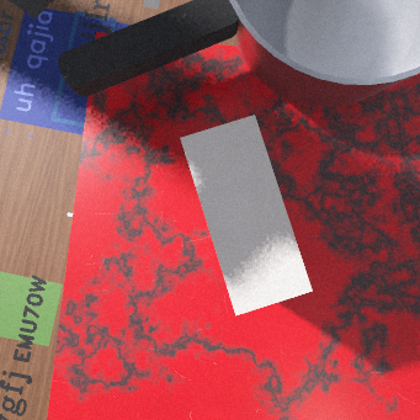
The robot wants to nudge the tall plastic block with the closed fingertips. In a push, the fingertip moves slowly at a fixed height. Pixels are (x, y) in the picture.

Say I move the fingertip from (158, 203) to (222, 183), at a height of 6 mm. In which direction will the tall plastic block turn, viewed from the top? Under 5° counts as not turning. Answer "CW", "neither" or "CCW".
CW
